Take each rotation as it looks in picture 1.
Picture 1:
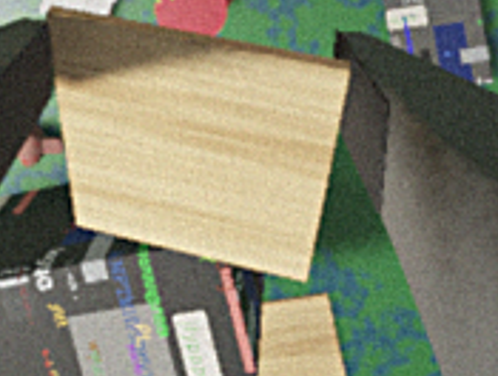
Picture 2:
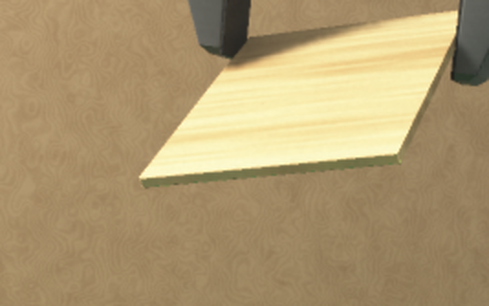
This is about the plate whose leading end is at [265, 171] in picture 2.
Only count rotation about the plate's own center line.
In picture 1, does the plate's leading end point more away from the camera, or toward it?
away

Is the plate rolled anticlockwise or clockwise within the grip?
clockwise

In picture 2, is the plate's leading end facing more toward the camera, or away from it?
toward

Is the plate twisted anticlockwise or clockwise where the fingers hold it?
clockwise
